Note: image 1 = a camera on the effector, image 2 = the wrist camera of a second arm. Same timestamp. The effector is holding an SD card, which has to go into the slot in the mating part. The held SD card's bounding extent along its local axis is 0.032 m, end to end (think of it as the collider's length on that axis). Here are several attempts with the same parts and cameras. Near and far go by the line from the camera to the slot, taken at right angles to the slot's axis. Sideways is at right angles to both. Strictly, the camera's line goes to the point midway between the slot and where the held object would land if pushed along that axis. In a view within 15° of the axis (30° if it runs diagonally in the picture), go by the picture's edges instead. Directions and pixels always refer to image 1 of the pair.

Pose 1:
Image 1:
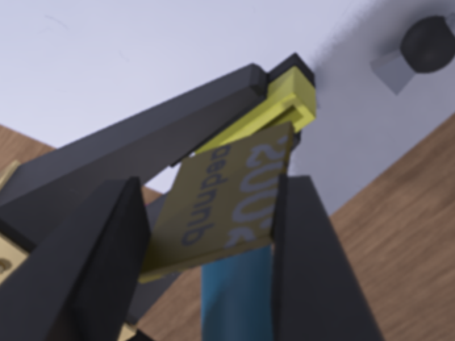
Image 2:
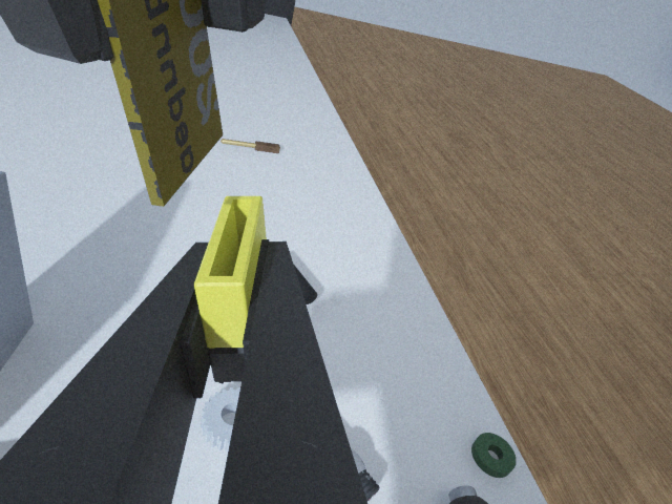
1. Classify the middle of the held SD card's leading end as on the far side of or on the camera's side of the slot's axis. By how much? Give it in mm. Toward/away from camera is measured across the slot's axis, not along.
6.2 mm to the camera's side

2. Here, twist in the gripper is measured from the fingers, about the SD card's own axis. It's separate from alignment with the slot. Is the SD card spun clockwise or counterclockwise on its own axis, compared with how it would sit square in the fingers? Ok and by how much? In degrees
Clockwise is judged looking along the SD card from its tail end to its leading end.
23.8° counterclockwise

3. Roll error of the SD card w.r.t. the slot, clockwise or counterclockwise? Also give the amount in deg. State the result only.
13.1° clockwise

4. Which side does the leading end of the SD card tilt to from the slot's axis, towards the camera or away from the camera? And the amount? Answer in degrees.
5.0° towards

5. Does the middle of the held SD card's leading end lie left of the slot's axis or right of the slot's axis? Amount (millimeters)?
2.8 mm left

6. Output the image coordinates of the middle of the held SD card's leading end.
(238, 143)

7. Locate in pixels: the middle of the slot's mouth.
(252, 143)

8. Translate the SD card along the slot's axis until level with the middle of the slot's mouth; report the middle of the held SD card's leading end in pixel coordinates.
(243, 116)

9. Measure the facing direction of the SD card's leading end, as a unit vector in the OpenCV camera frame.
[0.04, -0.61, 0.79]

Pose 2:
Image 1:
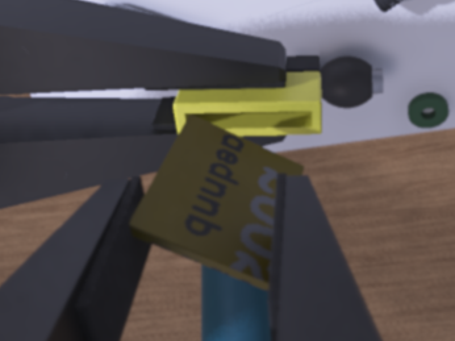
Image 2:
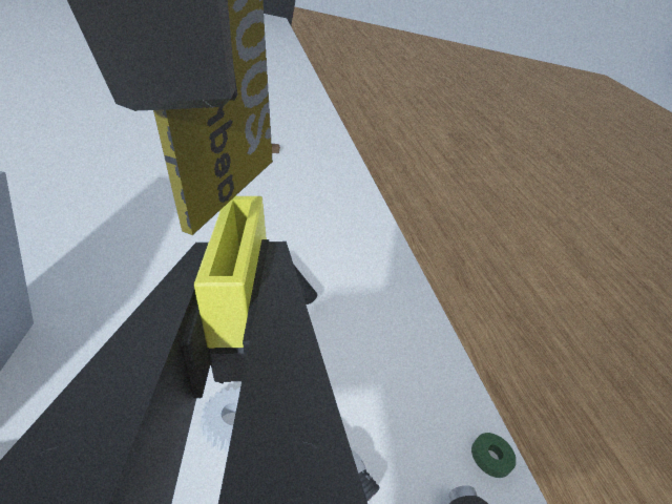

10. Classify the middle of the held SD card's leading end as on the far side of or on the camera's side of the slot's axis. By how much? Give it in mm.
0.7 mm to the far side

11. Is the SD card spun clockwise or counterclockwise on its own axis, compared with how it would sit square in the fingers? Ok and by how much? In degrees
26.4° clockwise

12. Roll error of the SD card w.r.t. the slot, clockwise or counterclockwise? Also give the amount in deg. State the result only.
26.5° clockwise

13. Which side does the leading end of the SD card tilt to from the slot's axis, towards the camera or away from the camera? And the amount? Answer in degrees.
3.3° towards

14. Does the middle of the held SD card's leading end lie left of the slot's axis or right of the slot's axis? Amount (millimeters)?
0.2 mm right

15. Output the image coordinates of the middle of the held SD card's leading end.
(246, 143)

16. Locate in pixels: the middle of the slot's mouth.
(249, 120)

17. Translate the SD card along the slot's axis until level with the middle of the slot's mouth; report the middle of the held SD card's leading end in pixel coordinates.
(249, 123)

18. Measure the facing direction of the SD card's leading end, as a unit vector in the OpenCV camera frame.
[0.10, -0.61, 0.79]

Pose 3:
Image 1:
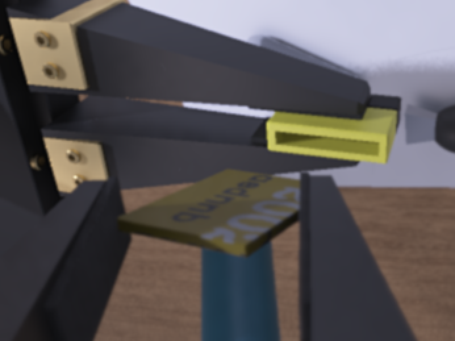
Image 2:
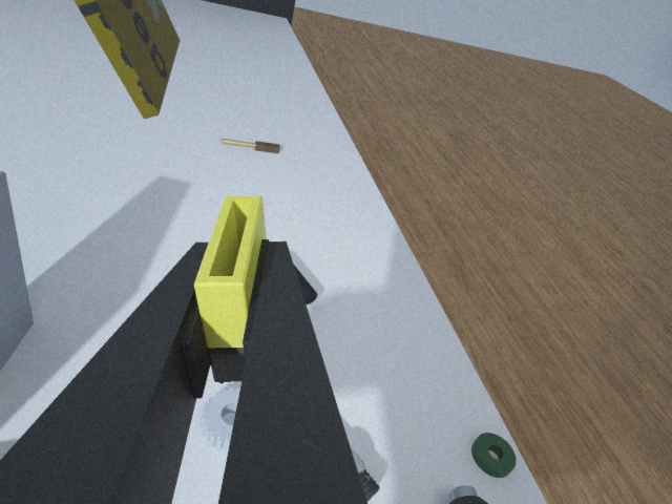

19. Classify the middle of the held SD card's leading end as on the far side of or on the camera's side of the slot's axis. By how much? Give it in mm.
4.4 mm to the camera's side

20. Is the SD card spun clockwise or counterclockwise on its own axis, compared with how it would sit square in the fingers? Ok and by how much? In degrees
1.6° clockwise

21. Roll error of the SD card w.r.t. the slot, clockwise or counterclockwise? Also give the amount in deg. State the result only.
4.1° counterclockwise

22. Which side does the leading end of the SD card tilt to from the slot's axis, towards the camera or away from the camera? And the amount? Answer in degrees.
7.9° away

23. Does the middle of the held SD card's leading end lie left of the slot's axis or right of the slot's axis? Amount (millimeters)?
4.8 mm left

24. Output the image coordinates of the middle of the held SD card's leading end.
(280, 181)

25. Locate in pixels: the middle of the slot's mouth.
(326, 143)

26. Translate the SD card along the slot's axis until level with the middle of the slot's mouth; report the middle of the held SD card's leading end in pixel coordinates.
(316, 119)

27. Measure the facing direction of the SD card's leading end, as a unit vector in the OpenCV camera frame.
[0.40, -0.27, 0.88]

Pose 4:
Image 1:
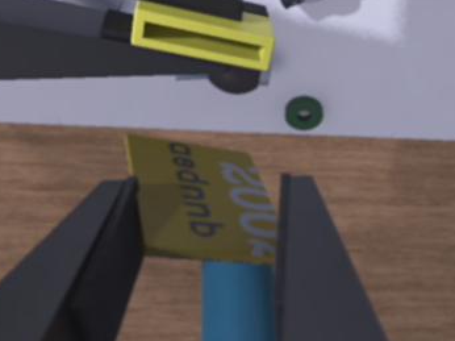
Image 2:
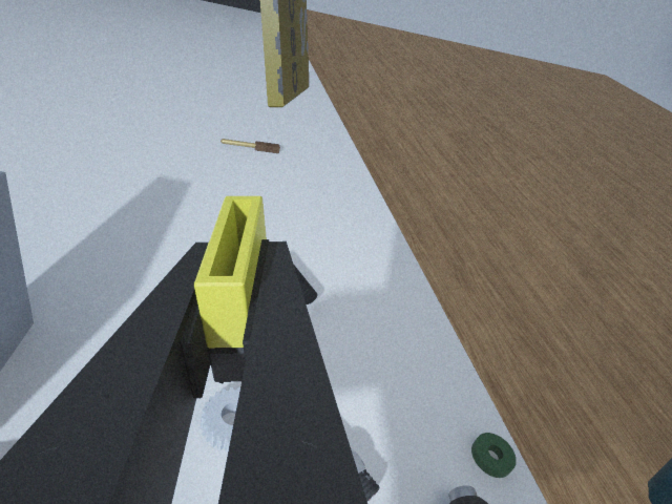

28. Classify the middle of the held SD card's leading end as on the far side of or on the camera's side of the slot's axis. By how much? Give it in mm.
11.6 mm to the far side

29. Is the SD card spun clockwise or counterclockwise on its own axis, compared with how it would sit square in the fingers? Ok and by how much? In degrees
23.5° clockwise

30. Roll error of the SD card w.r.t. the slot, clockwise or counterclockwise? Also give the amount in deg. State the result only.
6.4° clockwise

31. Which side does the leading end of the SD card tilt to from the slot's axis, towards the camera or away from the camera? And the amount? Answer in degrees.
0.8° towards

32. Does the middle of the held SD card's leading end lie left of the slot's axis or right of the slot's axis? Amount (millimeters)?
3.0 mm left

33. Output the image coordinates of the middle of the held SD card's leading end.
(189, 147)

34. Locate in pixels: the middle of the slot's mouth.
(204, 42)

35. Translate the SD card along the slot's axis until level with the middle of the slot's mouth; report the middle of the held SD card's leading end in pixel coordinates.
(190, 90)

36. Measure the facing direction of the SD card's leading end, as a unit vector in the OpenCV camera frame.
[-0.35, -0.57, 0.74]

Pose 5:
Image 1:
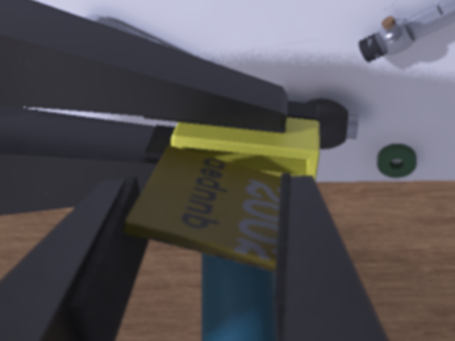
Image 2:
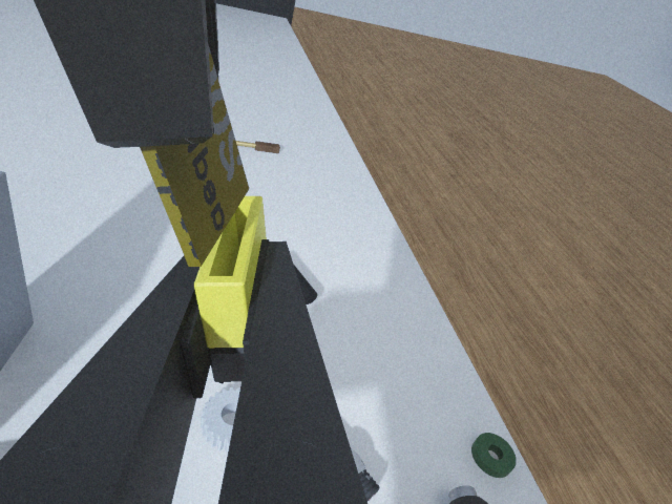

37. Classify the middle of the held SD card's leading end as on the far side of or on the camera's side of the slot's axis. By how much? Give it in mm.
0.5 mm to the camera's side

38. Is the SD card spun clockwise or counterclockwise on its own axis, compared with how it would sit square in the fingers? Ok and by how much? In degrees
19.2° clockwise

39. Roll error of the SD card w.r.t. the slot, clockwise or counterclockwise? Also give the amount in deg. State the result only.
10.9° clockwise

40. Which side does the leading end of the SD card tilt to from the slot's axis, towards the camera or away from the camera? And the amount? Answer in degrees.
8.7° away

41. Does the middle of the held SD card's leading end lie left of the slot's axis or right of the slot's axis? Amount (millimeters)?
3.3 mm left

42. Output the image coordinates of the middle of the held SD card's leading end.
(227, 166)

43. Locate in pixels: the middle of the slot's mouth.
(245, 161)

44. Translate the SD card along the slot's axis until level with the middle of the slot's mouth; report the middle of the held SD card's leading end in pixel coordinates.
(229, 156)

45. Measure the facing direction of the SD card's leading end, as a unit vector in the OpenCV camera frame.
[-0.06, -0.41, 0.91]
